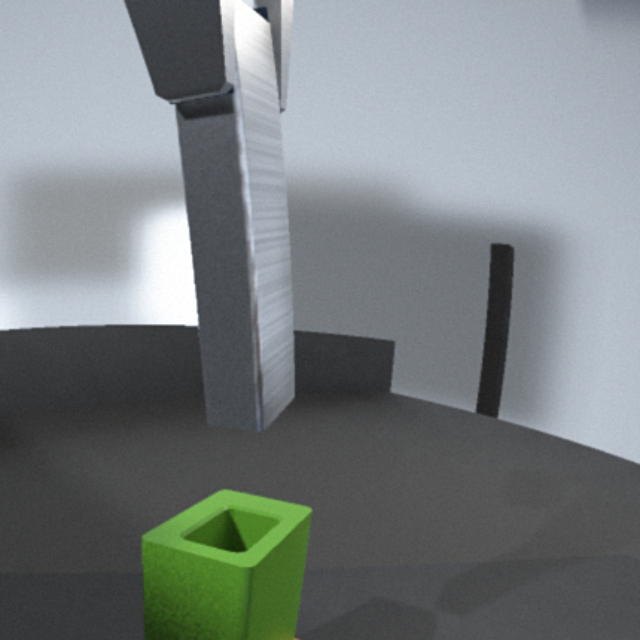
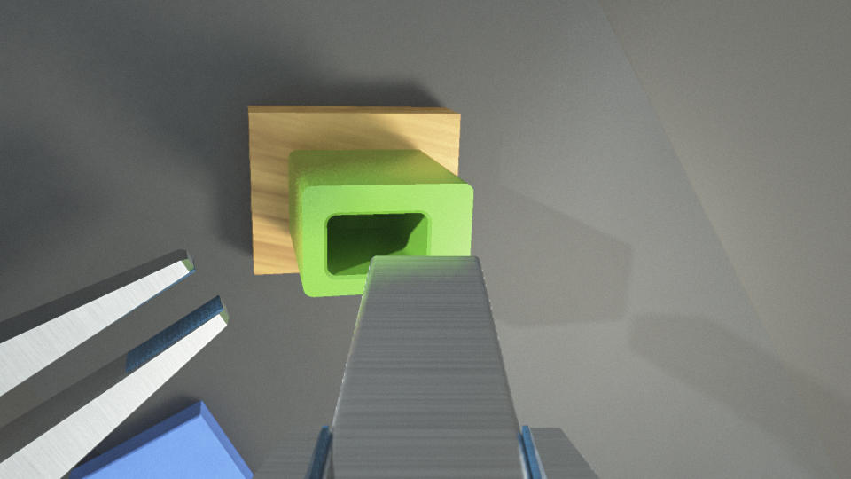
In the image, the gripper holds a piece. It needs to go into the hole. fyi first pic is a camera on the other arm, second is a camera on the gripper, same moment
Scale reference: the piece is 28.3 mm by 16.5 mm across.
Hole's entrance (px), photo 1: (234, 526)
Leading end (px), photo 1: (253, 408)
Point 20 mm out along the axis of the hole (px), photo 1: (238, 460)
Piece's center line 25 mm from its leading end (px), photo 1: (248, 322)
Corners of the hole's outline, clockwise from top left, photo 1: (179, 536), (228, 504), (282, 517), (241, 553)
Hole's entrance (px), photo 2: (378, 245)
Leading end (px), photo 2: (425, 286)
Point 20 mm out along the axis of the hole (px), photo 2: (391, 266)
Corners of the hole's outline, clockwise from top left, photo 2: (327, 216), (429, 213), (426, 272), (327, 277)
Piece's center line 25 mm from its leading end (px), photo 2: (425, 323)
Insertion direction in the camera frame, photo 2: [-0.24, -0.28, 0.93]
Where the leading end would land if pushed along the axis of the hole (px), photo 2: (398, 247)
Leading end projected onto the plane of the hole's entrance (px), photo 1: (246, 520)
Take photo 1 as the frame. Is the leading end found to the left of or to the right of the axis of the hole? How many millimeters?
3.5 mm right
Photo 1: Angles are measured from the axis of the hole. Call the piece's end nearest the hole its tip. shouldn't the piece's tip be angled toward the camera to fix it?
yes
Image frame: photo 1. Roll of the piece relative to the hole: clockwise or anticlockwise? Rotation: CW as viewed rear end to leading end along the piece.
Anticlockwise
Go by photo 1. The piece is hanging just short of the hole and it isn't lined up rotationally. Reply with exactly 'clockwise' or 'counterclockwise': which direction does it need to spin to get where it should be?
clockwise
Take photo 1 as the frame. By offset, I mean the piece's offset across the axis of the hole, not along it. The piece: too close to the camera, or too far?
Too far
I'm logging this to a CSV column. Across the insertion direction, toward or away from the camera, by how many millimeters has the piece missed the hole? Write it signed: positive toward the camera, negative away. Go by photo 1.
-5.2
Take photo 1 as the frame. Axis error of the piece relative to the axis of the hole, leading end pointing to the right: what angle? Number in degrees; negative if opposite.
+6
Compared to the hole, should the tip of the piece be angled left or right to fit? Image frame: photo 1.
Left.
